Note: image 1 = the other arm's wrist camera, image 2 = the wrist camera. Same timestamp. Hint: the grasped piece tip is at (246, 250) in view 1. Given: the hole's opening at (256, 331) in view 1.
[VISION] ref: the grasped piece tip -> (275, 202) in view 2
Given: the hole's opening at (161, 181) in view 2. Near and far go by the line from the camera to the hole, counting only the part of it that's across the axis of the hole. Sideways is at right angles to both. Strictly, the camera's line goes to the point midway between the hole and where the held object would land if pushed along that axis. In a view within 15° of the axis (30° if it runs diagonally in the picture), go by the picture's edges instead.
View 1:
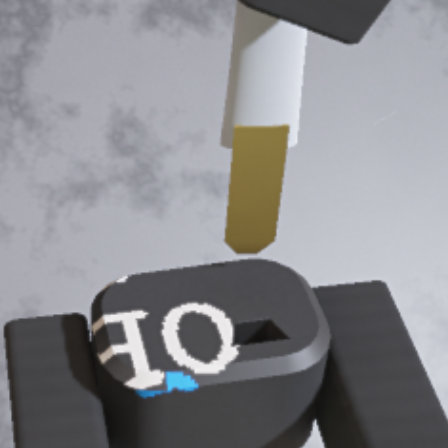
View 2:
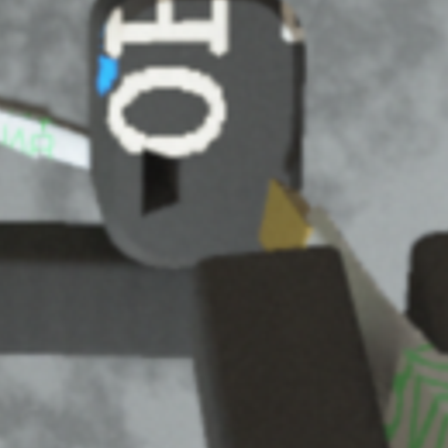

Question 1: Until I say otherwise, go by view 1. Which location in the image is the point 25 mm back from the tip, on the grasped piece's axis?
(267, 54)

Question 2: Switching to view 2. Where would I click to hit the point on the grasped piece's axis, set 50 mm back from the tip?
(428, 420)

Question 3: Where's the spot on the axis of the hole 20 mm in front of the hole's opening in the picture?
(188, 244)

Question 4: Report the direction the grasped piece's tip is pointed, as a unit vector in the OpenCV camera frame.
[-0.05, -0.30, 0.95]

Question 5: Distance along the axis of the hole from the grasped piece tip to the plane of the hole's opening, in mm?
2.9 mm

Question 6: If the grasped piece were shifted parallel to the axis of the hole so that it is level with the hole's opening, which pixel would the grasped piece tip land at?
(270, 193)

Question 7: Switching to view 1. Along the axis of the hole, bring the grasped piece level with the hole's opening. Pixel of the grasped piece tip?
(244, 269)

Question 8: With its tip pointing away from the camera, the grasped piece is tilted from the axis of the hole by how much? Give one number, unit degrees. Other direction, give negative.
-1

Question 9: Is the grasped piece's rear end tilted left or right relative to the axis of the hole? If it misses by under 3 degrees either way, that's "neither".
neither

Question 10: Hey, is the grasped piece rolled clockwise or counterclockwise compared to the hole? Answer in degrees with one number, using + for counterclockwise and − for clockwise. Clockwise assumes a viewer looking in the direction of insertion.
-10

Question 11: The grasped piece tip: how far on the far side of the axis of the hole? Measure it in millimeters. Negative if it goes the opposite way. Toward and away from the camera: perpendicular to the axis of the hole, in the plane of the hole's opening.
9.3
